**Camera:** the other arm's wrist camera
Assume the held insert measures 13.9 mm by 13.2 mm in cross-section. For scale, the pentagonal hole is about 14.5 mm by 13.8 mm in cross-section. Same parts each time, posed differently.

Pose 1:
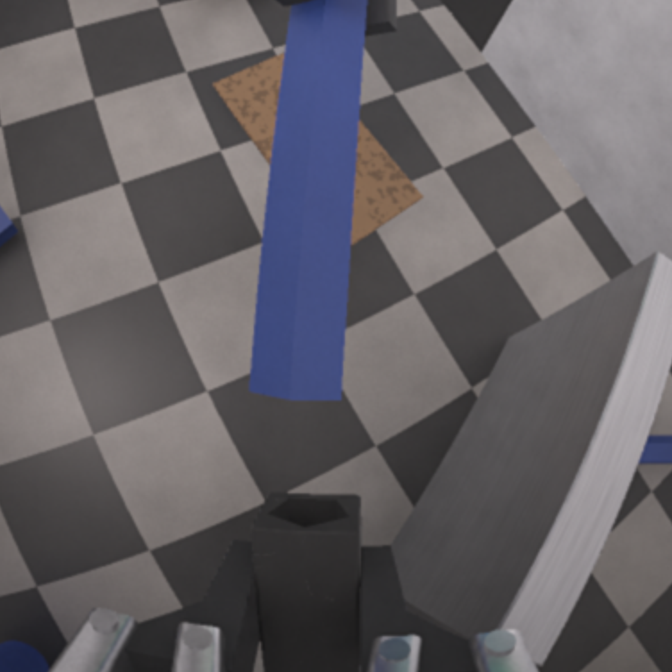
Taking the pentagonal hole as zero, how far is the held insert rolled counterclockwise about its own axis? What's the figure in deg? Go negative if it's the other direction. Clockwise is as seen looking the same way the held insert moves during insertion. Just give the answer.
-1
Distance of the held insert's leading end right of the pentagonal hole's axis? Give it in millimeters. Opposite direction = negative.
-1.5
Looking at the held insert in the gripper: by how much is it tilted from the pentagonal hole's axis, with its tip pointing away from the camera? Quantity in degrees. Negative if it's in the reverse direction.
-6
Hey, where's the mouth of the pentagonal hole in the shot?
(309, 510)
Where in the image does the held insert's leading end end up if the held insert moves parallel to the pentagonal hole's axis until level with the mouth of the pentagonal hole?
(301, 541)

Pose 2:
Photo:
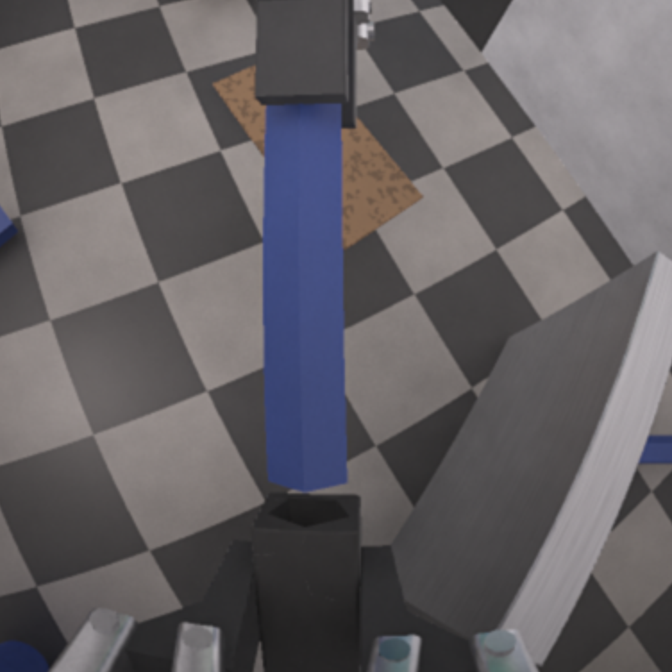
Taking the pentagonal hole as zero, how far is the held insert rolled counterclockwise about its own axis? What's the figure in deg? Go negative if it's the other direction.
0
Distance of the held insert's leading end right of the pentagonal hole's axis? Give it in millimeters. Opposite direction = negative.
0.1
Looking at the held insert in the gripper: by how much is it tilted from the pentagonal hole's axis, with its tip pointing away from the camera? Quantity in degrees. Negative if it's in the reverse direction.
1
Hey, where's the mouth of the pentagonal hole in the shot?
(309, 510)
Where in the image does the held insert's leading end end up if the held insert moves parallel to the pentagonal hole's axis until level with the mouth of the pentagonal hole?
(310, 510)

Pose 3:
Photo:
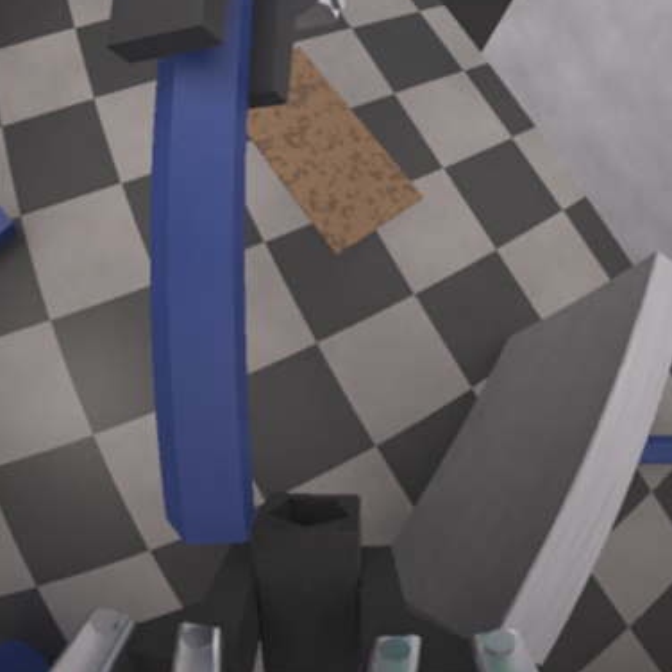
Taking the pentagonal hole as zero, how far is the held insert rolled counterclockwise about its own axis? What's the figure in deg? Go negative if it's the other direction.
-16
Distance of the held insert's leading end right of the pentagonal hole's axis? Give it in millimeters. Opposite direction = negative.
-16.0
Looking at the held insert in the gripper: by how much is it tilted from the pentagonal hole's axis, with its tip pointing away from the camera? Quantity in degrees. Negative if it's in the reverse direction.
6
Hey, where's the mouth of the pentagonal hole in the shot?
(309, 510)
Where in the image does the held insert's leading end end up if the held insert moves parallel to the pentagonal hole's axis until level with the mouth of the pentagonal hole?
(214, 549)
